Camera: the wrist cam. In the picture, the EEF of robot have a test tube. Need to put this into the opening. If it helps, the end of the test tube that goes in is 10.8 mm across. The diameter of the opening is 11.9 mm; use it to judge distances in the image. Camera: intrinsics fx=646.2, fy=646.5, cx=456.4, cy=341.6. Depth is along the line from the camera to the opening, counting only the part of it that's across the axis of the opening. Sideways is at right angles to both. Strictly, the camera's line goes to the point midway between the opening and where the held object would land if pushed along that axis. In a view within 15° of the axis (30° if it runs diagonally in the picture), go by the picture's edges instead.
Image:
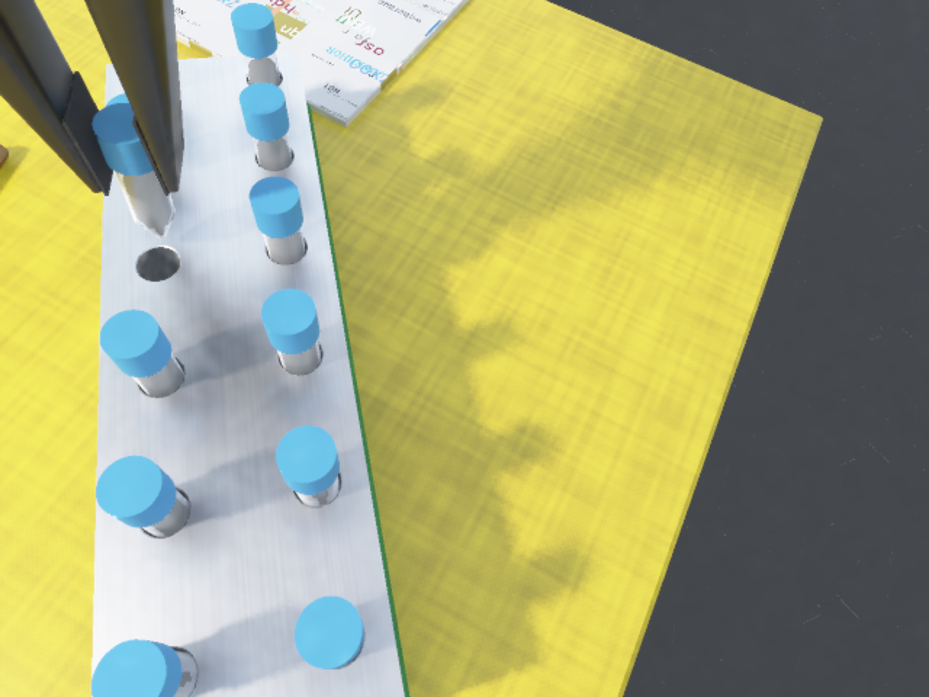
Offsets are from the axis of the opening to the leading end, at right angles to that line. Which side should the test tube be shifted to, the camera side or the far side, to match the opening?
The camera side, 5 mm.
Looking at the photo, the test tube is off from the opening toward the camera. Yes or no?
No
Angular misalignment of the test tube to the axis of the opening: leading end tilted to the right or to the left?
left
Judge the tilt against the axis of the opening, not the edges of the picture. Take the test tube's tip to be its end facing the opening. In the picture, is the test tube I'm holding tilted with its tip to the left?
Yes
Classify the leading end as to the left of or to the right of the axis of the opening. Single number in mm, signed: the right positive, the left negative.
4
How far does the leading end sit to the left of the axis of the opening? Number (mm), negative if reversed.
-4
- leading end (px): [161, 234]
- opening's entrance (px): [158, 263]
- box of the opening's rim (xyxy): [136, 246, 179, 280]
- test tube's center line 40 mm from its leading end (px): [125, 130]
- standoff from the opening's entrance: 5 mm
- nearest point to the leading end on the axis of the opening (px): [152, 253]
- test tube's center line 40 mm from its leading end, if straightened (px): [108, 129]
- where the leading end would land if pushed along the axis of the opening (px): [166, 244]
